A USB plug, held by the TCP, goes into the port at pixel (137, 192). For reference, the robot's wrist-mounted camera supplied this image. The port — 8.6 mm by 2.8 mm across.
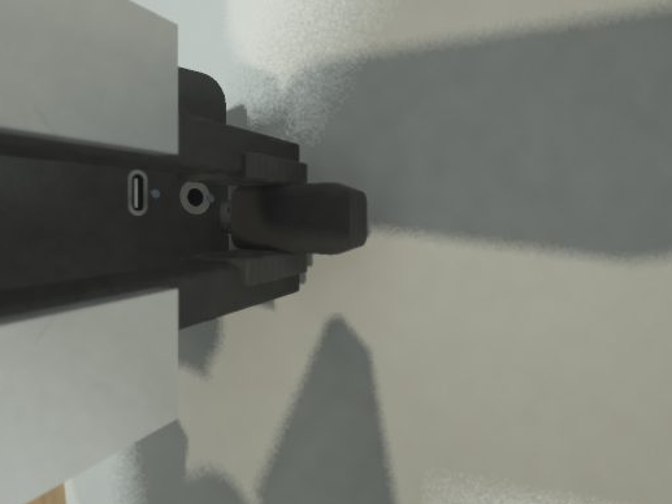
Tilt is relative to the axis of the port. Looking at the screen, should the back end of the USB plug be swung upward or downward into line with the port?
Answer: upward
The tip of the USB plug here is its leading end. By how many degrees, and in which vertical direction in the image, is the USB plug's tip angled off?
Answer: 7.9° up
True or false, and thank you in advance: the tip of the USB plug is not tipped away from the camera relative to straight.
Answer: True
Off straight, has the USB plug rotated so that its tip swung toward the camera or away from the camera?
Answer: Toward the camera
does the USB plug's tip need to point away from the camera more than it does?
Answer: yes
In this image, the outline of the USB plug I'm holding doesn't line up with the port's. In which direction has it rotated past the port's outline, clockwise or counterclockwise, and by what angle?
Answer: Counterclockwise, 3.5°.
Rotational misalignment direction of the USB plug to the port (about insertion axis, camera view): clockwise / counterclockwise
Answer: counterclockwise
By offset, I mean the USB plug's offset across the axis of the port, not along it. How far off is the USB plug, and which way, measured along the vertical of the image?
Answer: 11 mm toward the bottom
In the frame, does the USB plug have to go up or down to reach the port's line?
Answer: It has to go up in the frame.
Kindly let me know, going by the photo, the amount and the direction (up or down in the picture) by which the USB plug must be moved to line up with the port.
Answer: Up, 11 mm
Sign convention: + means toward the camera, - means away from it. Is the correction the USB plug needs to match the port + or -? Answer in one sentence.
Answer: The correction is +.
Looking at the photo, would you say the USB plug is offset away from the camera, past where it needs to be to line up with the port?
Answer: Yes
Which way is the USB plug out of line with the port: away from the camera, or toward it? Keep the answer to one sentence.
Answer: It is out of line away from the camera.
